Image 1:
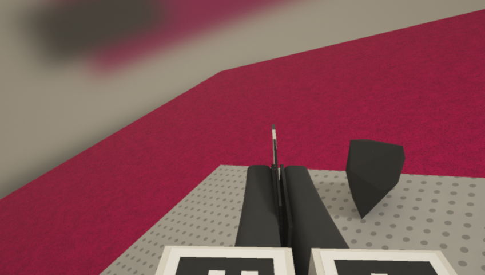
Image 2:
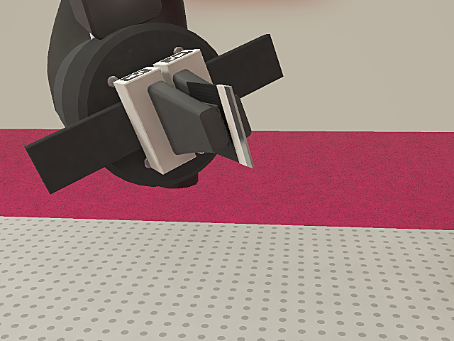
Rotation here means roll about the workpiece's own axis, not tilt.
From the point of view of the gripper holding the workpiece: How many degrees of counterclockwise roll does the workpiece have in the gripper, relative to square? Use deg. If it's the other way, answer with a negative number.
4
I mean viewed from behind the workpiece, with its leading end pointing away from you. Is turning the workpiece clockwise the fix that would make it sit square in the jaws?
yes
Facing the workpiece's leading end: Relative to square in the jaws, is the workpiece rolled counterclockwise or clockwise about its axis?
clockwise
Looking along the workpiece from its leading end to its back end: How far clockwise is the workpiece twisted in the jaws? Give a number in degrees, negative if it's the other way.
4
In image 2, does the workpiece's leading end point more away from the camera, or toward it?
toward
